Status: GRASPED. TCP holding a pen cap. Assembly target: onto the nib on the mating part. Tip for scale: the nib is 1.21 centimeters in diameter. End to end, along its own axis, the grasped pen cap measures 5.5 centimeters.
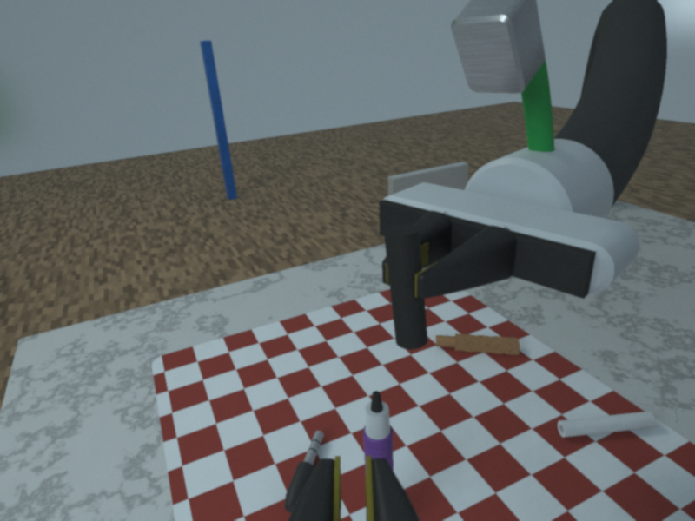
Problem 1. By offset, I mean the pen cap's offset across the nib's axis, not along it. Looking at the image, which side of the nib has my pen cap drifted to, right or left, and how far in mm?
Right, 17 mm
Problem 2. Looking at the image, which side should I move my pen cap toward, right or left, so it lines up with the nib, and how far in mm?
Left, 17 mm
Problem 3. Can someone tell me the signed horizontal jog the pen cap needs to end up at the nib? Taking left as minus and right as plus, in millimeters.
-17 mm
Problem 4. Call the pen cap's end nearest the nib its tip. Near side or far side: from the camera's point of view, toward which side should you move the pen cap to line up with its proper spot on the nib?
Near side
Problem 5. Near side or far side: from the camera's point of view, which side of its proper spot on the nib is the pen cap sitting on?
Far side
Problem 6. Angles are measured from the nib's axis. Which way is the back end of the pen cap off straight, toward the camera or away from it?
Away from the camera, by 2°.
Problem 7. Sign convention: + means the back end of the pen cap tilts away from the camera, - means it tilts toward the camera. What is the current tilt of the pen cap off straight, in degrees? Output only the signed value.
+2
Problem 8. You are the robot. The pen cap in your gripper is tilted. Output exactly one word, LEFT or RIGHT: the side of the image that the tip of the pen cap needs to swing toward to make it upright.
LEFT
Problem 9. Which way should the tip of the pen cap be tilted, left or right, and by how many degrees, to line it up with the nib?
Left, 5 degrees
